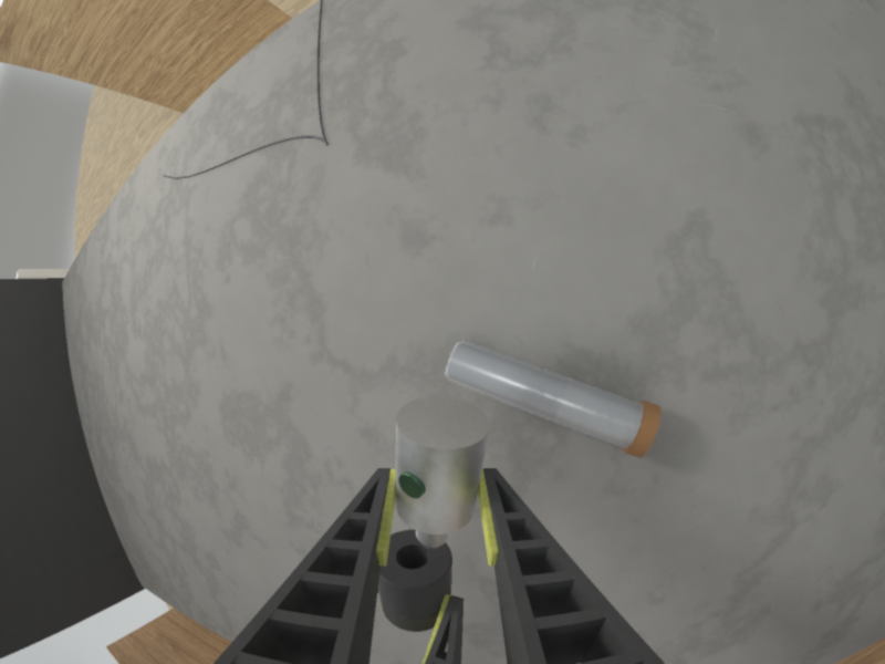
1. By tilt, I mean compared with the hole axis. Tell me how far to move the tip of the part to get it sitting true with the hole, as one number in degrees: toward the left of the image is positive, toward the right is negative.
-4°
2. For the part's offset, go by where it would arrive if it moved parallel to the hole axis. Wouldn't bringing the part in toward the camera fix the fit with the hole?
No
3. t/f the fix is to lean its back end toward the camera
false
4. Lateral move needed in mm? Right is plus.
-5.8 mm
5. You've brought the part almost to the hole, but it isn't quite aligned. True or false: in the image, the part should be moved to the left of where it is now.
True
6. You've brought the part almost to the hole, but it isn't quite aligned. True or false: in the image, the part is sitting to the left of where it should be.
False
